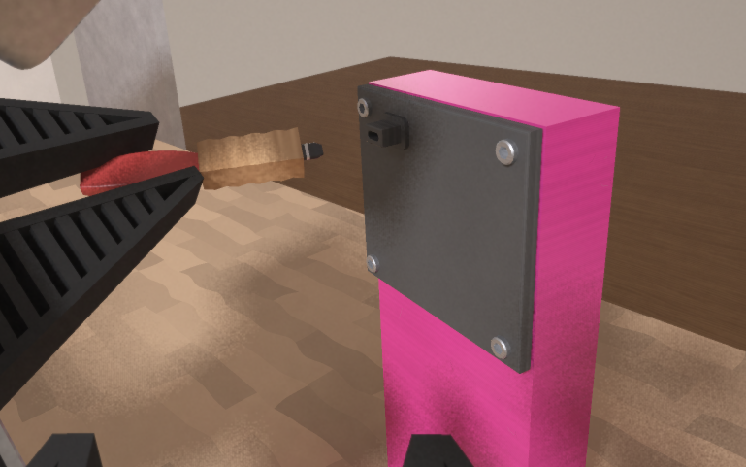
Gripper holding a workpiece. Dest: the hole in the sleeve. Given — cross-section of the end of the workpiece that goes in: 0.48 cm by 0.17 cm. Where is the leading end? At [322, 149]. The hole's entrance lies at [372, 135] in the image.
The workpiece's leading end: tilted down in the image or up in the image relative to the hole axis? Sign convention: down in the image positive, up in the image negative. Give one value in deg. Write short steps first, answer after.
Leading end at [322, 149]
50 mm back along its center line: [122, 176]
If it were straight, that would be at [125, 196]
The difference has a component of 21.5 px up in the image
At about 4.3 px/mm, that's 21.5 / 4.3 = 5.0 mm
Its rear end leans asin(5.0 / 50) = 6° that way, so its leading end points down in the image
Final answer: +6
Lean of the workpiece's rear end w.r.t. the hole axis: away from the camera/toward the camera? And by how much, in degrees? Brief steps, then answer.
If it were straight, the workpiece would be seen about 63° from end-on
It's seen about 84° from end-on
Its rear end leans 84 - 63 = 21° away from the camera, so its leading end points toward the camera
Final answer: away, 21°
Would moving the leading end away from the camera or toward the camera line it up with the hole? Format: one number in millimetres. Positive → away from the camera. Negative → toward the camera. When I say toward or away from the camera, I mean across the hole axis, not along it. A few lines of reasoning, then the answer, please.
Leading end at [322, 149], hole at [372, 135]
Gap along the axis ≈ 21.7 mm
Pushed straight in, it lands at [393, 132]
Its miss has a component of 21.0 px toward the camera
Scale that way ≈ 1.96 px/mm
Offset = 21.0 / 1.96 = 10.7 mm
Final answer: +10.7
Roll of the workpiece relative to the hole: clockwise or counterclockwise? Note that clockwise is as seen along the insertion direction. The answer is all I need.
clockwise
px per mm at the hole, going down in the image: 3.6
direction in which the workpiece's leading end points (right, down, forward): [0.99, -0.14, 0.06]
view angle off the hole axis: 59°
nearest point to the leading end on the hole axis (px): [304, 152]
